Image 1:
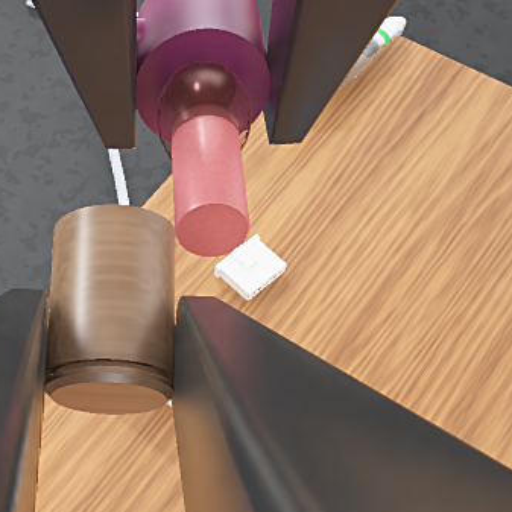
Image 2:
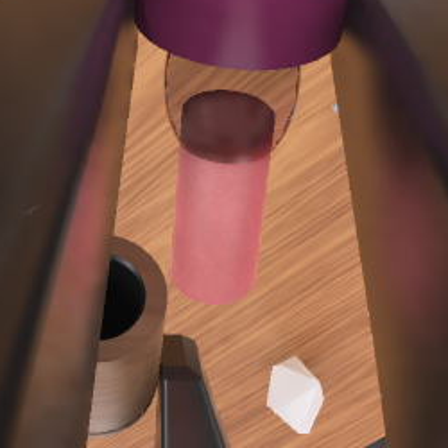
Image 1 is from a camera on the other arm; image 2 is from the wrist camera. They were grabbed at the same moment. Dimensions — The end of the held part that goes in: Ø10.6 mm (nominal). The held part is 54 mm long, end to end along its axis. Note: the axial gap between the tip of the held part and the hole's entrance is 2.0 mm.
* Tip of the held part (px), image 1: (212, 231)
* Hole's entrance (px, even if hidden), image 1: (114, 234)
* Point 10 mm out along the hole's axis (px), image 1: (116, 171)
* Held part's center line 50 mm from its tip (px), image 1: (197, 43)
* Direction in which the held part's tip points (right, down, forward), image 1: [-0.06, 0.76, -0.64]
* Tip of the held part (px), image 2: (212, 276)
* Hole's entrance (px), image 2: (98, 295)
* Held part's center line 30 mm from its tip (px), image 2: (233, 60)
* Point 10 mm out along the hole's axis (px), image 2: (98, 253)
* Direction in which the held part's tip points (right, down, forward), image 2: [-0.07, 0.90, 0.43]
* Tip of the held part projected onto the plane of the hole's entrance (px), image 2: (210, 284)
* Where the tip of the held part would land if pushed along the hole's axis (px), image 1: (212, 243)

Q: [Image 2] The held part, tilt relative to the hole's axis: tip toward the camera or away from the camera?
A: Toward

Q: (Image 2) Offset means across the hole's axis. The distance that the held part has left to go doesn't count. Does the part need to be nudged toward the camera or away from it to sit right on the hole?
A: Toward it

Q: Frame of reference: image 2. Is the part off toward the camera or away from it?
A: away

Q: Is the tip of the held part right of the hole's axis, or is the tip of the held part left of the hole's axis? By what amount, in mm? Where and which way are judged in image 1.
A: Right, 13.6 mm

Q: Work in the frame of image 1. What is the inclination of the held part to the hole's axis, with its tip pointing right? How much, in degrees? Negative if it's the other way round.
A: 1.5
